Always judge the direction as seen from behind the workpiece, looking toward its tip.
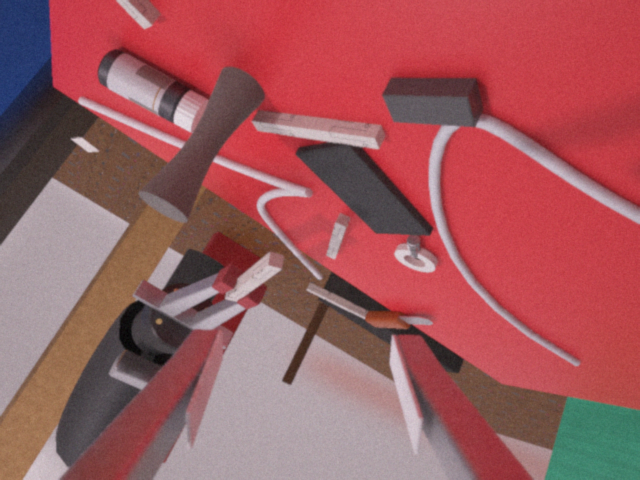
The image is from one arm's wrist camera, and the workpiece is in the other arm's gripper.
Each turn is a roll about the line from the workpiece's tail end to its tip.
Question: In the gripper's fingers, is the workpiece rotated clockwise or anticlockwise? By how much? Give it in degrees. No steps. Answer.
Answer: 17 degrees clockwise

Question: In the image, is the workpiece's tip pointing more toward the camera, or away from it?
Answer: Toward

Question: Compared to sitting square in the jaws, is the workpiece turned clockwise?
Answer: Yes
